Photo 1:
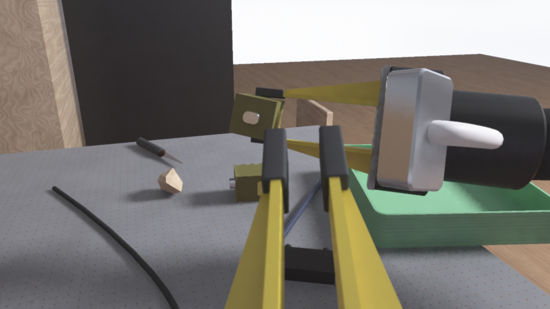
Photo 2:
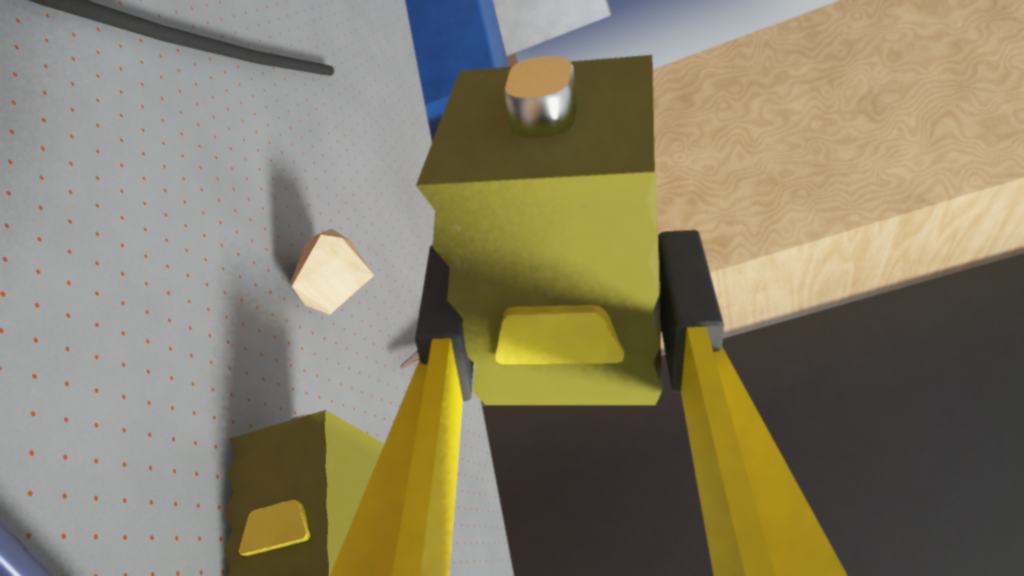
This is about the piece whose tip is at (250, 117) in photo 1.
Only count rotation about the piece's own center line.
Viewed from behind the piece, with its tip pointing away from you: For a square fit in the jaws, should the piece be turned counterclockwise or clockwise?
Clockwise
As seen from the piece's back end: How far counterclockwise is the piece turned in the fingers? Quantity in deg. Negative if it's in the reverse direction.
6
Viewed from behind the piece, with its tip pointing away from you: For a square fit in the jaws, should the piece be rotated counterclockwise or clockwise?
Clockwise
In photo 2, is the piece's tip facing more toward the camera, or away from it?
Toward
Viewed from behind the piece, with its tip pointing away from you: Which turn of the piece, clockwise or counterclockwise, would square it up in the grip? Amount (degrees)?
6° clockwise
